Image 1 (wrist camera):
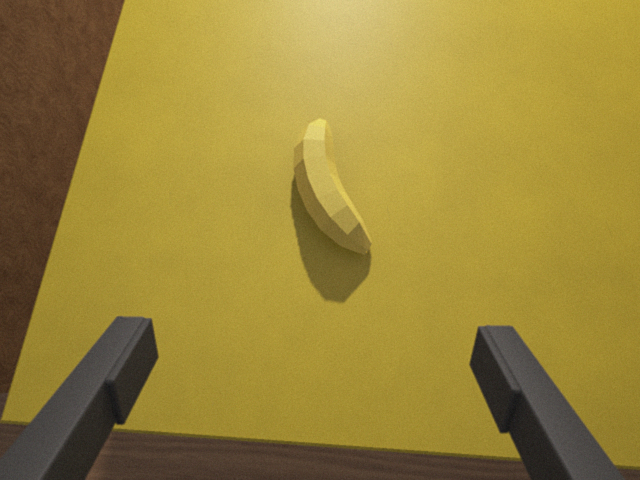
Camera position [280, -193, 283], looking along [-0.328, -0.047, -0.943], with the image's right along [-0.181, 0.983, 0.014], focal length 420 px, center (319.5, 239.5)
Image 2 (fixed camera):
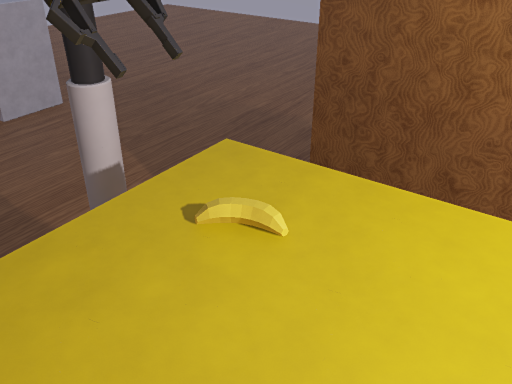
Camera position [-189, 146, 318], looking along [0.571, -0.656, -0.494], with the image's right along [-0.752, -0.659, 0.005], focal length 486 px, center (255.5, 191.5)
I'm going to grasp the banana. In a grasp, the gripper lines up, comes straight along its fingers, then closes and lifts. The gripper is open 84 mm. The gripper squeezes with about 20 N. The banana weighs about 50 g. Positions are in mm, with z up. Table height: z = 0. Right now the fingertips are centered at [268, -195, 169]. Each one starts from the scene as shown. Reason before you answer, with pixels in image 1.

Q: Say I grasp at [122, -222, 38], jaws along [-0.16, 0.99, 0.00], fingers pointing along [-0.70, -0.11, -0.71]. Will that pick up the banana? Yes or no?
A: Open fingertips: [251, 134] and [376, 138]
Their height above the table: 38 mm
Way in: clear.
Between the pads: nothing. They close 10 mm to the side of it.
Answer: No

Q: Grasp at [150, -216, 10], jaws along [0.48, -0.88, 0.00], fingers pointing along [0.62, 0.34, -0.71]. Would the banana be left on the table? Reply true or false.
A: Open fingertips: [258, 209] and [370, 177]
Their height above the table: 10 mm
Way in: clear.
The fingers overlap it by 30 mm from their tips.
Width at the pads: 30 mm
Once gripped, the pads press on it head-on.
Weight: about 50 g
Center of mass: [324, 183]
The pads can hold that.
Answer: false

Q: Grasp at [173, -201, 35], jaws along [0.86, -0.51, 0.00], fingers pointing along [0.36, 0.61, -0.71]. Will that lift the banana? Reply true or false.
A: Open fingertips: [287, 259] and [372, 168]
Their height above the table: 35 mm
Way in: clear.
Between the pads: nothing. They close 5 mm to the side of it.
Answer: false

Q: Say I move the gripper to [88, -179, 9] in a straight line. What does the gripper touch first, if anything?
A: Path of the gripper's tip: [314, 341] to [378, 129]
Height above the table: 169 mm to 9 mm
After 210 mm, a finger hits the banana at [311, 147].
Answer: The banana

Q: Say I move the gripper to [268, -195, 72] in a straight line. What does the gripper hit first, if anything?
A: Path of the gripper's tip: [314, 341] to [314, 362]
Height above the table: 169 mm to 72 mm
Nothing is in the way.
Answer: Nothing

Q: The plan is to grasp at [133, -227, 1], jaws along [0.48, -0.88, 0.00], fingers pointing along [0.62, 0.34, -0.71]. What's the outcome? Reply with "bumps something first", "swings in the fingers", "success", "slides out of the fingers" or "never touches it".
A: Open fingertips: [251, 191] and [357, 161]
Their height above the table: 1 mm
Way in: a finger hits the table at [245, 184].
Answer: bumps something first
